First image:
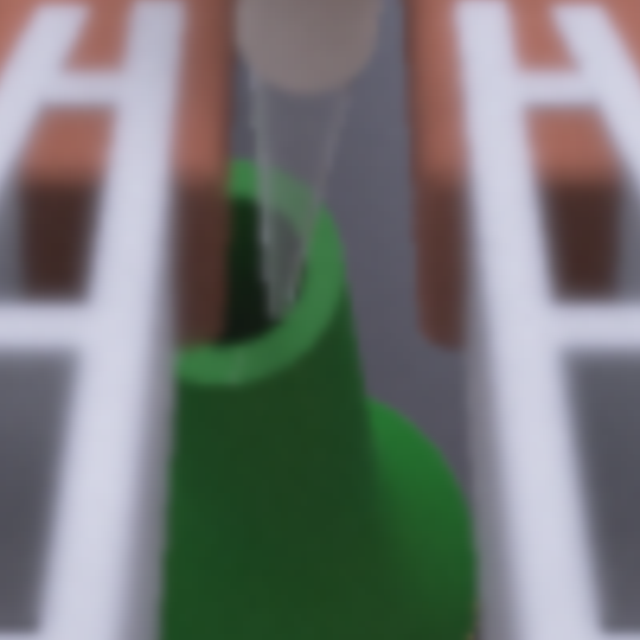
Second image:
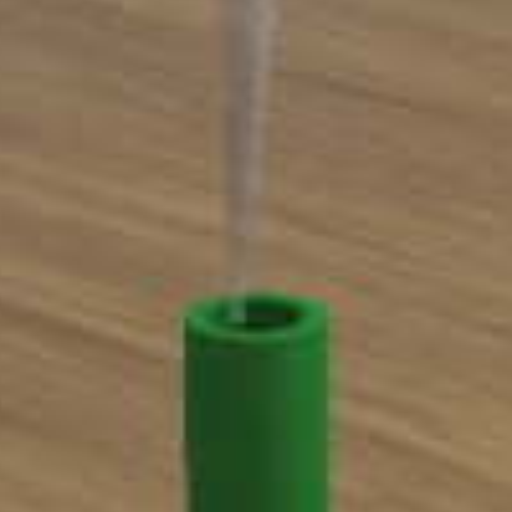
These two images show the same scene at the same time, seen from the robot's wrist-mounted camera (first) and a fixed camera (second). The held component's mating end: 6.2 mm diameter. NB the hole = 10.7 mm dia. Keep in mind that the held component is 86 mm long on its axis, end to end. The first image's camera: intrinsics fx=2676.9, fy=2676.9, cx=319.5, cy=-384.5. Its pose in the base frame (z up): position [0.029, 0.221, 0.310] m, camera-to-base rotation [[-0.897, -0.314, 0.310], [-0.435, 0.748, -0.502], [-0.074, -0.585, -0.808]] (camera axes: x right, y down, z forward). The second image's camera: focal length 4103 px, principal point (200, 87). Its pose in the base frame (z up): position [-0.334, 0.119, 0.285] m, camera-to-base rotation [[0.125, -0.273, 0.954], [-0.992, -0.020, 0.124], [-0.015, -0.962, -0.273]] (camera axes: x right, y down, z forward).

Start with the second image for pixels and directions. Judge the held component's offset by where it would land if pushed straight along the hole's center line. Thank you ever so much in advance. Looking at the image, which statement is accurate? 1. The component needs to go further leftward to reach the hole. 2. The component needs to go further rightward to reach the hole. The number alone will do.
2
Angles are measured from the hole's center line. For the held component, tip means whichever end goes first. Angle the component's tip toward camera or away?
toward
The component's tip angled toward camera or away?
away
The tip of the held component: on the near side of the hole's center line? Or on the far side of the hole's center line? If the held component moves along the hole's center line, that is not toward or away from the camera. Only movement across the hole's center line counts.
near side
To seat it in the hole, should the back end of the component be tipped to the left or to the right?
left
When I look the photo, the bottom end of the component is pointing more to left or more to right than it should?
left
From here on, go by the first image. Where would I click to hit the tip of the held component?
(279, 312)
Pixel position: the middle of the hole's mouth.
(225, 269)
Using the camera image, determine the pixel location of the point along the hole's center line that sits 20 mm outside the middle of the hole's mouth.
(191, 139)
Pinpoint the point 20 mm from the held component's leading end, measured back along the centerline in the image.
(291, 185)
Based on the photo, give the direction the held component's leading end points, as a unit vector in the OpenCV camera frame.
[-0.05, 0.58, 0.81]
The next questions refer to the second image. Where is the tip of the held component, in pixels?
(236, 320)
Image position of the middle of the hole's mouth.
(256, 315)
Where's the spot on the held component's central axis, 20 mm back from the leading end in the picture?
(241, 145)
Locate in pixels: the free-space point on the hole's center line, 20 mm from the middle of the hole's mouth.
(253, 135)
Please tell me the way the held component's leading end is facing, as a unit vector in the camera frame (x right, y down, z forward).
[-0.02, 0.92, 0.38]
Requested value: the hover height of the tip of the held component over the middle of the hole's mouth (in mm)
1.1
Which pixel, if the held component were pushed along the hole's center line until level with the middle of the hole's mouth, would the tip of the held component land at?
(236, 330)
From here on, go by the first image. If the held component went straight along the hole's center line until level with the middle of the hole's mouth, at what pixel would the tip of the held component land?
(280, 318)
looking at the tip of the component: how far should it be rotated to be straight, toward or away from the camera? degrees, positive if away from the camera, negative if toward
-2°
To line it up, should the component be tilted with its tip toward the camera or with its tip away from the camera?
Tilt it 2° with its tip toward the camera.
